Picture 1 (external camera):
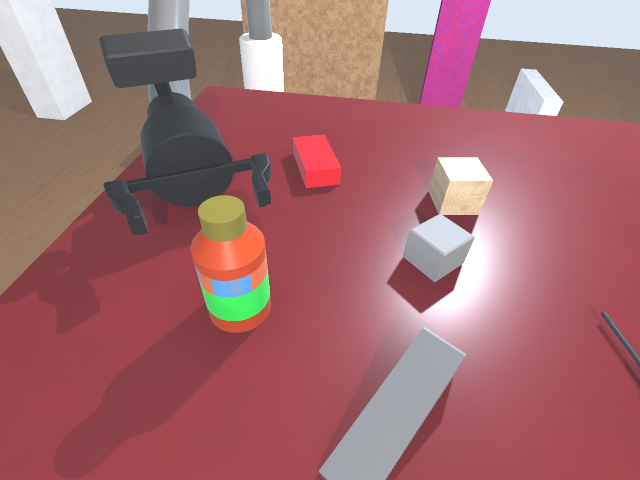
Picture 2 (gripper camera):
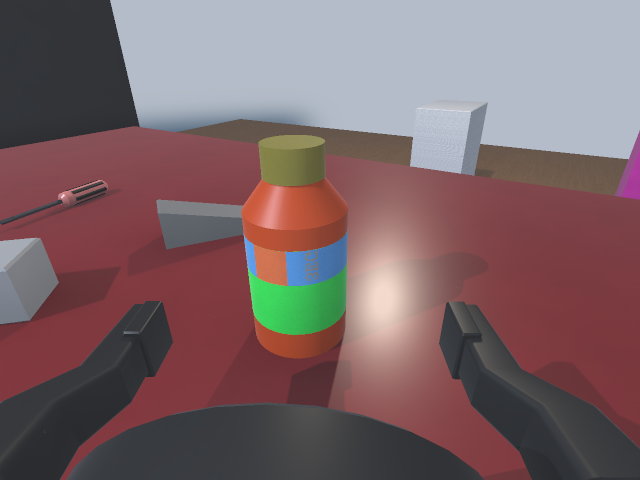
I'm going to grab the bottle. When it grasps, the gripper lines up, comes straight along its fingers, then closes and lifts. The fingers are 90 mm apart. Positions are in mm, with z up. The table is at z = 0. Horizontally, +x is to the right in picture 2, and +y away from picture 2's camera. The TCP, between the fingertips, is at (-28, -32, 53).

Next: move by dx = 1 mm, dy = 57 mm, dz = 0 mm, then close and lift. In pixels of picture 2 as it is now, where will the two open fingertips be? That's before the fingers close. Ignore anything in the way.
(216, 242) and (407, 242)

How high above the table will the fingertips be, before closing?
53 mm

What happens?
It's held firmly, and lifts cleanly.

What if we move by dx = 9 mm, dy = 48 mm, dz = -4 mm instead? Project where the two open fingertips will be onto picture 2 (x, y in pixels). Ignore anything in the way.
(228, 259) and (428, 259)

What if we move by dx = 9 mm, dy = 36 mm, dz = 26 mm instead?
(213, 209) and (448, 208)
